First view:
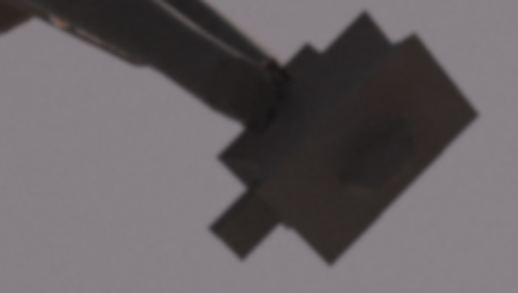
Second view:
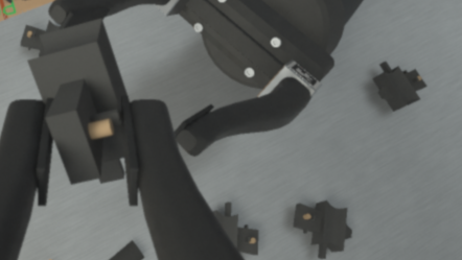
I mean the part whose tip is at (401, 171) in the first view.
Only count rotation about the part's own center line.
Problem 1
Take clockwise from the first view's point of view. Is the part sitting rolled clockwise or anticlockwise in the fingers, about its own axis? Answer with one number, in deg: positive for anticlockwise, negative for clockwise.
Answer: -18
